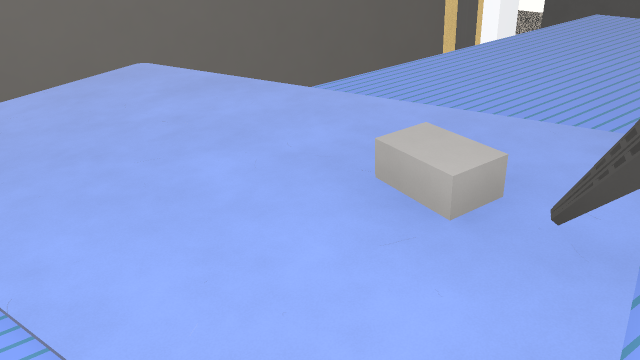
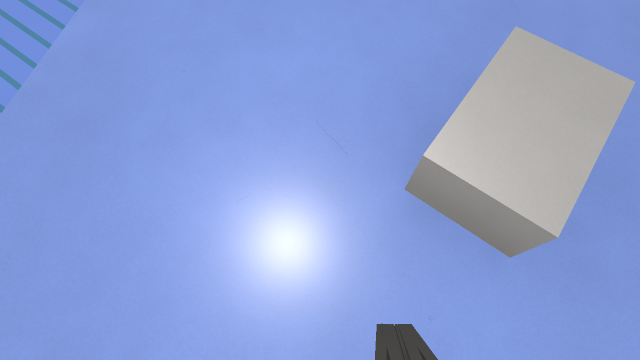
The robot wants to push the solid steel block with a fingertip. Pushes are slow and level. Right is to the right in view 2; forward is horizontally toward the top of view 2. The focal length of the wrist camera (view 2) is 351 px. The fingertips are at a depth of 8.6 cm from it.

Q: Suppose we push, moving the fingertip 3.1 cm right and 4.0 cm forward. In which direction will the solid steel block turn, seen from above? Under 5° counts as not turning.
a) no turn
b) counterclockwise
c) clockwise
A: a

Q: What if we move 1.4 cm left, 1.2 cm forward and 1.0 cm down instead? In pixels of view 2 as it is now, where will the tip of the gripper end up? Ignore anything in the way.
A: (334, 283)

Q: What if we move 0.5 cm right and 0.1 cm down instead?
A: (414, 330)

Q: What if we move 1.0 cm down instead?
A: (386, 331)

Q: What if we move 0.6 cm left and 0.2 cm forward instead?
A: (369, 323)
